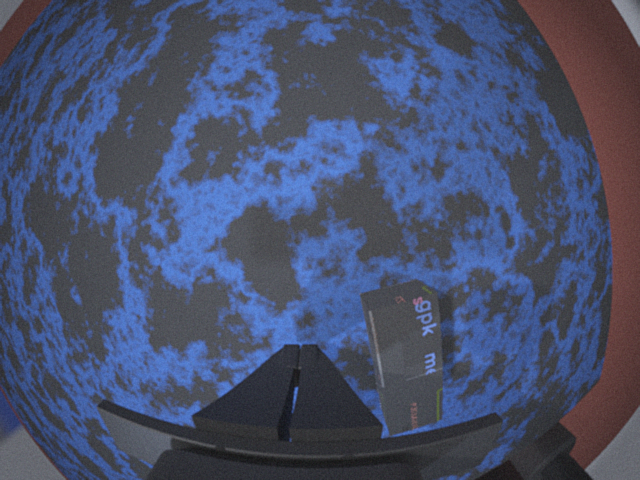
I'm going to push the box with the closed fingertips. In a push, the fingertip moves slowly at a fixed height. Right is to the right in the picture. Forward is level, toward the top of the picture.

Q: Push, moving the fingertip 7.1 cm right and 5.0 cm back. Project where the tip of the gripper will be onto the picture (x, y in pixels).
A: (415, 412)

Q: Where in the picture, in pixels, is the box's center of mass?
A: (405, 363)

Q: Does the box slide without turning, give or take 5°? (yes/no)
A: no
